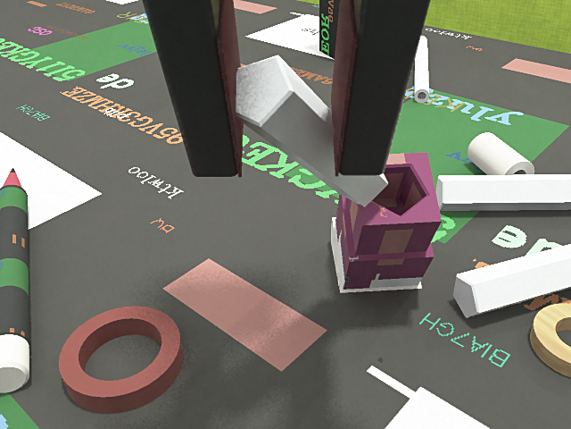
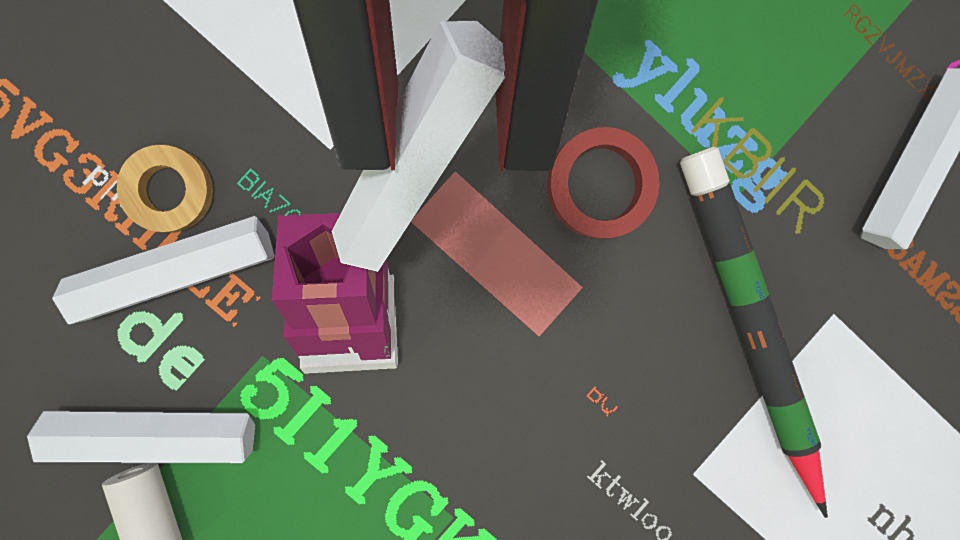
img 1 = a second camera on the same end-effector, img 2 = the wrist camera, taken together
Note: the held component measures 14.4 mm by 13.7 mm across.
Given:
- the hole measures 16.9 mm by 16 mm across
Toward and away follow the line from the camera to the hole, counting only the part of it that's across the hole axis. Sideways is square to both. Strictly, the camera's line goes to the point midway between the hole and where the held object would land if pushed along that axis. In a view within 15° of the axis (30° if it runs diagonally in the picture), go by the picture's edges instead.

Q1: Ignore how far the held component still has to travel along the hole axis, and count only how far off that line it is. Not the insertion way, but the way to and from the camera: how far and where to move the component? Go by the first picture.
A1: 3.0 mm farther from the camera
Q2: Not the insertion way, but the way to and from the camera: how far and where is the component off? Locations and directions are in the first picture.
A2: 3.0 mm too close to the camera
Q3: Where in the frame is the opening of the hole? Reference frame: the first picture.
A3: (396, 187)
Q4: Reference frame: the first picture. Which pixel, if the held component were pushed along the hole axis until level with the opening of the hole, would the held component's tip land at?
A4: (361, 188)
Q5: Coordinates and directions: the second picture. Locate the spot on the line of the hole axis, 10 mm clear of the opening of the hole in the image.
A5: (312, 234)
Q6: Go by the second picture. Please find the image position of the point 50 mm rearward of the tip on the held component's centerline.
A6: (452, 90)
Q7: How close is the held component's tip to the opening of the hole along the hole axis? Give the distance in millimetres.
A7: 3.4 mm
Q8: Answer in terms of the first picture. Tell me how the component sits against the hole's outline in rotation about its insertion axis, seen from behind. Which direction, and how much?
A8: Clockwise, 3 degrees
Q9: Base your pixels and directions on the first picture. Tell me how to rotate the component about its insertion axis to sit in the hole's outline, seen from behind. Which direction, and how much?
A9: Counterclockwise, 3 degrees
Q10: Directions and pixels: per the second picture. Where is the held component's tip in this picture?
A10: (359, 247)
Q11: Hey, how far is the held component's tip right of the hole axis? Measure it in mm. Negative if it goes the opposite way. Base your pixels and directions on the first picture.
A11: -9.3
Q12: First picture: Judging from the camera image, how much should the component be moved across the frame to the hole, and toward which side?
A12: 9.3 mm toward the right
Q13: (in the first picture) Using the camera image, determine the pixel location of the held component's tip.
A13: (363, 181)
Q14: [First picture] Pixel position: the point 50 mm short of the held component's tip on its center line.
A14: (282, 111)
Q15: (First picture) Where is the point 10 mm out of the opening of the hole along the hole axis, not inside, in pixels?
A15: (402, 168)
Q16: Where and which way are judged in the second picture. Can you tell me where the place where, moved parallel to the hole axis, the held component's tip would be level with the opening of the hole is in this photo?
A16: (361, 254)
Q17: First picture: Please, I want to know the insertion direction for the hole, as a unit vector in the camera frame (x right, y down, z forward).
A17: [0.01, 0.47, 0.88]
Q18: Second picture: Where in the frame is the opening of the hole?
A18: (321, 254)
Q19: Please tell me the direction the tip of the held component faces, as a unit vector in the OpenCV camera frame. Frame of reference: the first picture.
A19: [0.45, 0.24, 0.86]
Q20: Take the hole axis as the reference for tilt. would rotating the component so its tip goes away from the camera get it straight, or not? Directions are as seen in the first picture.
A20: no
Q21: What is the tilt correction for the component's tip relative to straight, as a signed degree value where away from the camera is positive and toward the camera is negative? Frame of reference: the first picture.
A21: -20°
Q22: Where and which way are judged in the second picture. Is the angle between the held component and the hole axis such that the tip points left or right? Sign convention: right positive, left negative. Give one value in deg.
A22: -28
